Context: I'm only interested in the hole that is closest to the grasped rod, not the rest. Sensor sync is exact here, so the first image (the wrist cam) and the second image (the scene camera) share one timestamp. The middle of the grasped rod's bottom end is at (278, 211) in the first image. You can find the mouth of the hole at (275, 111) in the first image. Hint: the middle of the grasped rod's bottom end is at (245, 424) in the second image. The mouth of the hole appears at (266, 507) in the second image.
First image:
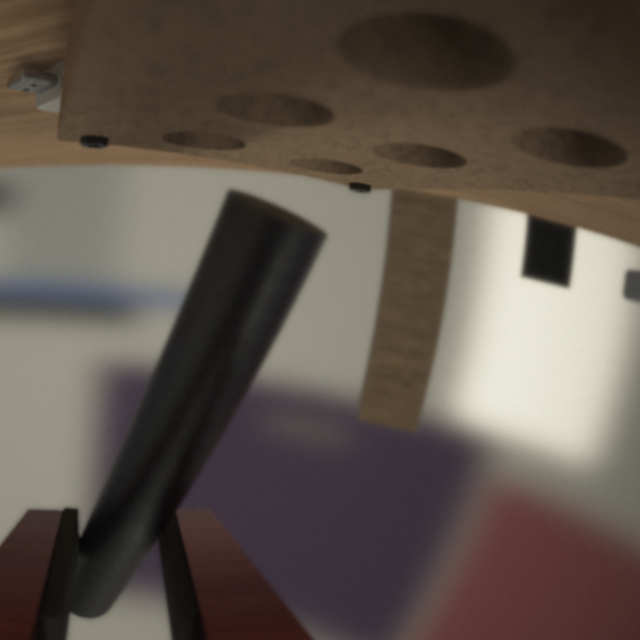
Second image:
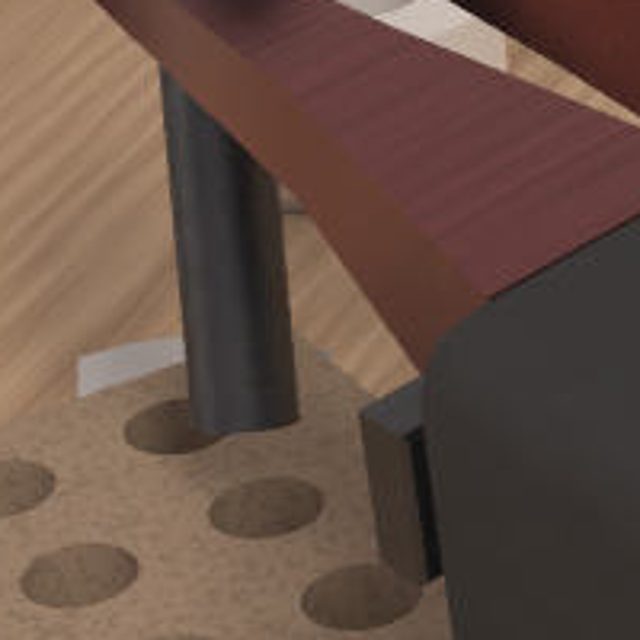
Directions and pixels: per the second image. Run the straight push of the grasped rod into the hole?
Not yet. Swing the grasped rod's rear end 3° left and 21° closer to the camera, pivoting on its tip. Move the grasped rod 0.9 mm right and 0.6 mm farther from the camera. Then guide it straight in.
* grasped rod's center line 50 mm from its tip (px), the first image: (124, 526)
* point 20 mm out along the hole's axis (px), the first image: (257, 306)
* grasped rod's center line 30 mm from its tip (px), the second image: (219, 127)
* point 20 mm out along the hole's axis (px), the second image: (242, 335)
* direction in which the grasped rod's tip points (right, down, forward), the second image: [0.08, 0.99, 0.11]
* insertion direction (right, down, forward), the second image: [0.10, 0.88, 0.46]
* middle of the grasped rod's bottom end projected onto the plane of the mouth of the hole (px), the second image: (258, 512)
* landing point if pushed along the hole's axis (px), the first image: (285, 113)
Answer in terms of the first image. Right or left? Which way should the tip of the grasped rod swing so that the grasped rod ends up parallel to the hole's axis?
left
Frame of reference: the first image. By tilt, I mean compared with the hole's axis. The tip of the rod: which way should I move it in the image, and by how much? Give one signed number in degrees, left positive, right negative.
18°
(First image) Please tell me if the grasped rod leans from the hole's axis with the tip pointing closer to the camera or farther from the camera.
closer
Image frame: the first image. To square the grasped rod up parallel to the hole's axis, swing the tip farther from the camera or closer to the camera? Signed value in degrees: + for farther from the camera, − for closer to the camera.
11
